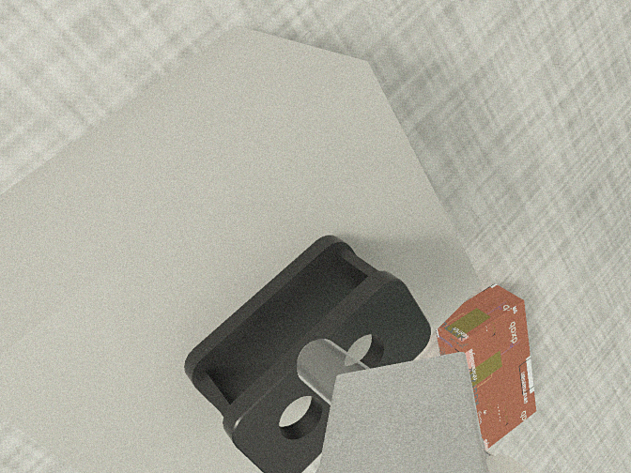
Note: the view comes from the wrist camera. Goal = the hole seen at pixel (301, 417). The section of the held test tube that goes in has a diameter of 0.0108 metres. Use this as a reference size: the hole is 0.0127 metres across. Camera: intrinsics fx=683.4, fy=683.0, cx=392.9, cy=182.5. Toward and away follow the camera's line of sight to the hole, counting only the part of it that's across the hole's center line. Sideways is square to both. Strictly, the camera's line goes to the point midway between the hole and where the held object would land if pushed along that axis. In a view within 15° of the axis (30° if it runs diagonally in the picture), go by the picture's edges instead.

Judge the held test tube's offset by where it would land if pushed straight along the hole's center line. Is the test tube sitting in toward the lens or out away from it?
in

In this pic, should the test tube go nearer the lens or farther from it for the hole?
Farther

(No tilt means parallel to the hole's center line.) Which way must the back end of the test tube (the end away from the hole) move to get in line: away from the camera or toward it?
Away from the camera

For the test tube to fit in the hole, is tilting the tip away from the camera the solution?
No
